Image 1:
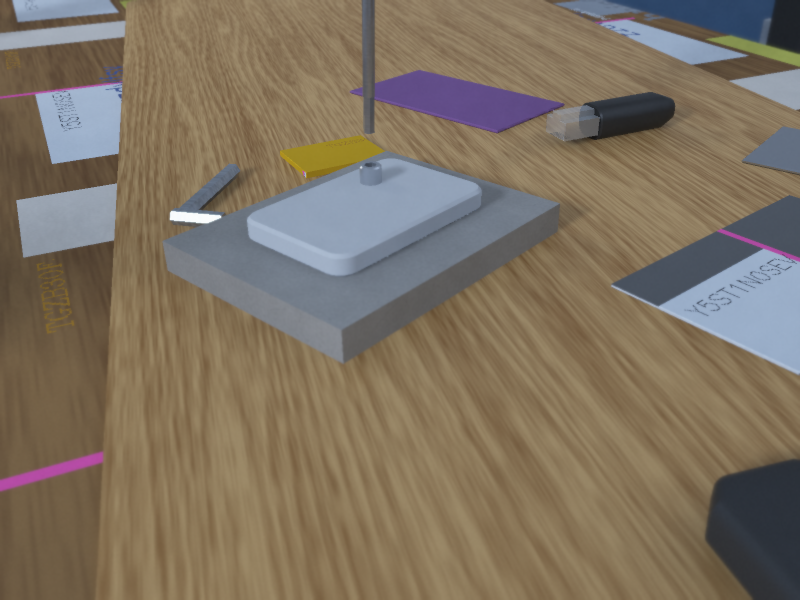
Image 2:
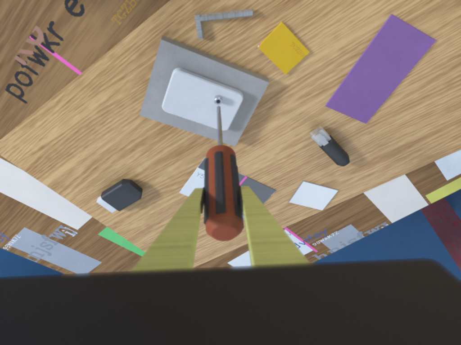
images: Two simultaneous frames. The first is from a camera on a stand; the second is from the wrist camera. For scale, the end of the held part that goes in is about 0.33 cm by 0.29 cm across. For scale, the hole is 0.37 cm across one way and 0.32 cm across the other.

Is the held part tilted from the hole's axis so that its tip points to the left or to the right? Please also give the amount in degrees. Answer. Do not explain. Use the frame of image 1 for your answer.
Left, 2°

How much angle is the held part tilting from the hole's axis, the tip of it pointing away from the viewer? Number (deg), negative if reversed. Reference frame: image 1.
0
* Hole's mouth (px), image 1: (370, 164)
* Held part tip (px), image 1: (369, 132)
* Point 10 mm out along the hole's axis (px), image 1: (369, 129)
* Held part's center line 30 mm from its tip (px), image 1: (368, 17)
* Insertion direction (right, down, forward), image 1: [0.01, 0.86, 0.51]
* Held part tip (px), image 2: (218, 107)
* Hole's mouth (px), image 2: (218, 101)
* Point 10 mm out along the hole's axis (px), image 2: (218, 108)
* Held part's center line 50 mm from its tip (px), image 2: (220, 148)
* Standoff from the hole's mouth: 9.3 mm
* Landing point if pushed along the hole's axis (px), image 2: (218, 101)
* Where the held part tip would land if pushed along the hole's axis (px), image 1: (370, 164)

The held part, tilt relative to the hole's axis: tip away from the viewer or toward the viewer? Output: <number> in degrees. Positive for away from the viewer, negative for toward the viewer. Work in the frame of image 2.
-2

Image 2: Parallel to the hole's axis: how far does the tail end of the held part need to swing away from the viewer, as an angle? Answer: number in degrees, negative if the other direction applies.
-2
